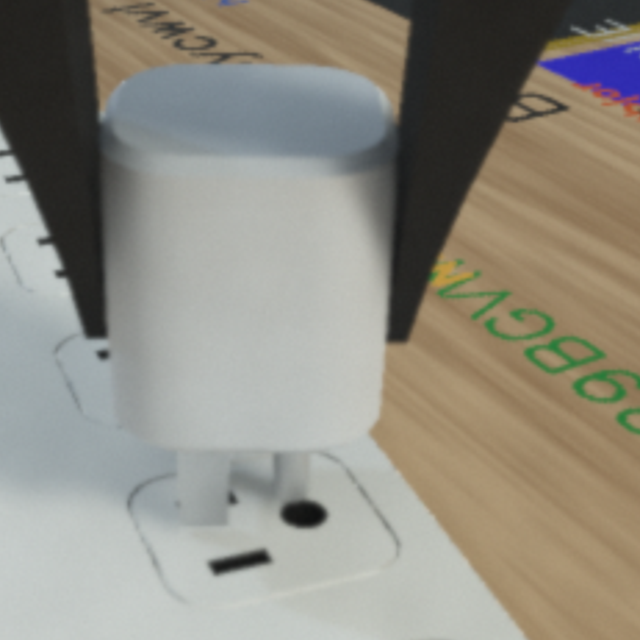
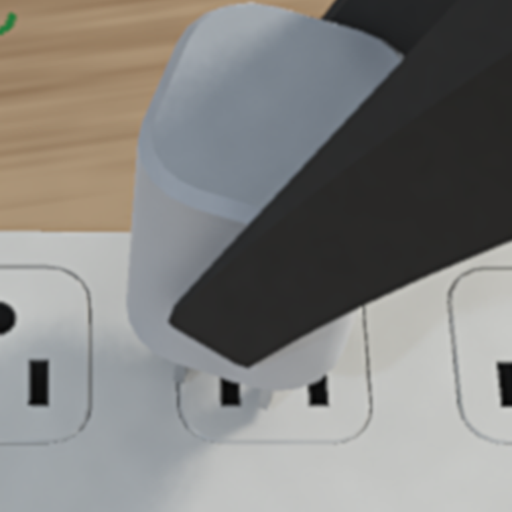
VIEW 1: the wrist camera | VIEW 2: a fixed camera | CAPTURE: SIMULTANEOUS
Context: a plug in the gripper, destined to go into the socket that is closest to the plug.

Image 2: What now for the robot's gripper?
Twist the plug 20.3 deg counterclockwise, as seen from its tail end. Move the plug 5 mm right and 1 mm away from the camera. Then guide it straight in.
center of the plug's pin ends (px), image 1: (245, 493)
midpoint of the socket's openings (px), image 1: (261, 523)
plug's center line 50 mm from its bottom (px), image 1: (249, 126)
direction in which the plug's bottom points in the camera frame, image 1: [-0.01, 0.84, 0.55]
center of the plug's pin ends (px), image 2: (237, 350)
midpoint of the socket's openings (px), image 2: (271, 353)
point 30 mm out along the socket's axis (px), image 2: (298, 226)
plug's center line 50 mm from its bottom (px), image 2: (278, 121)
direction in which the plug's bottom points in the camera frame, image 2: [0.00, 0.39, 0.92]
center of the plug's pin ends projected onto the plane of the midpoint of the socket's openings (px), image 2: (237, 355)
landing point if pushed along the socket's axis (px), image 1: (244, 501)
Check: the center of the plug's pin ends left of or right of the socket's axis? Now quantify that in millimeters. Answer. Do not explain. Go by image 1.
left, 2 mm
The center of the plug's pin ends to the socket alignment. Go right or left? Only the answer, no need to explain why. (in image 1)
right
